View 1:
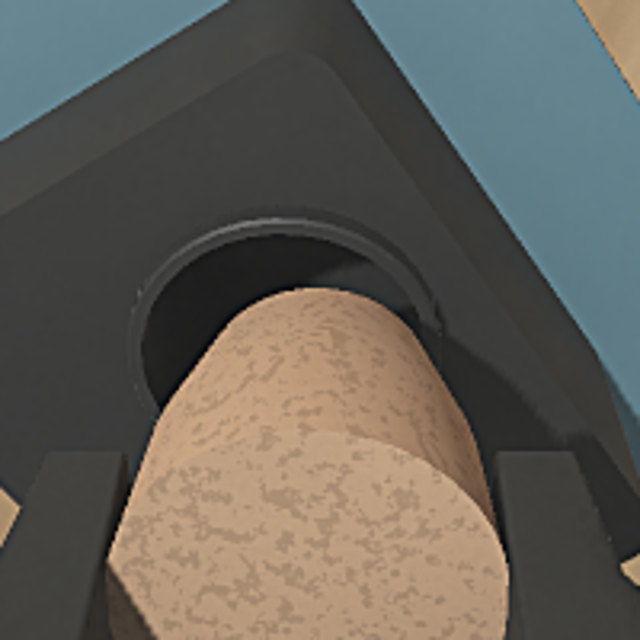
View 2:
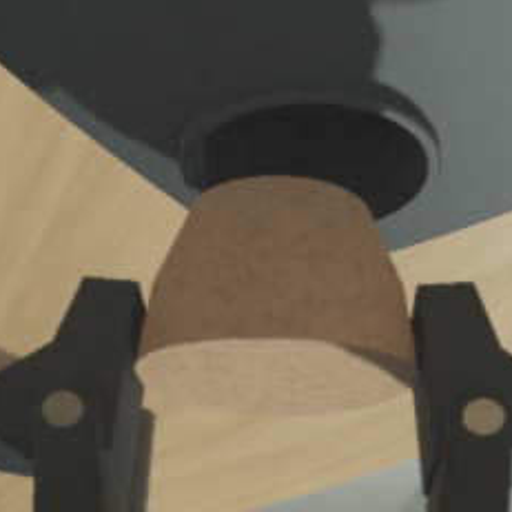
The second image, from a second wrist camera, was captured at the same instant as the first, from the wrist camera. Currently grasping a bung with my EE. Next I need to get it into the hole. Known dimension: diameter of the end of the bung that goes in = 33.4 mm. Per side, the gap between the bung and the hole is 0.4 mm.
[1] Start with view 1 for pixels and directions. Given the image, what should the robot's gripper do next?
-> Swing the bung's rear end 2° away from the camera, pivoting on its leading end. Move the bung 4 mm left and 2 mm away from the camera. Then push it straight in.
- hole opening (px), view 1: [284, 357]
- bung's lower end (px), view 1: [317, 387]
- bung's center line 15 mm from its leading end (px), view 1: [312, 504]
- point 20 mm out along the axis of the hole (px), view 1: [270, 510]
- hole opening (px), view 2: [310, 175]
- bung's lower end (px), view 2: [280, 221]
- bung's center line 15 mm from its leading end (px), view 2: [278, 317]
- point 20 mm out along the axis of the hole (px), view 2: [310, 299]
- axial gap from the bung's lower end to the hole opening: 7 mm
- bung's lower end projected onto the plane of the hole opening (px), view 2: [281, 183]
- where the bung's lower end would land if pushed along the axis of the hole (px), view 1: [319, 343]
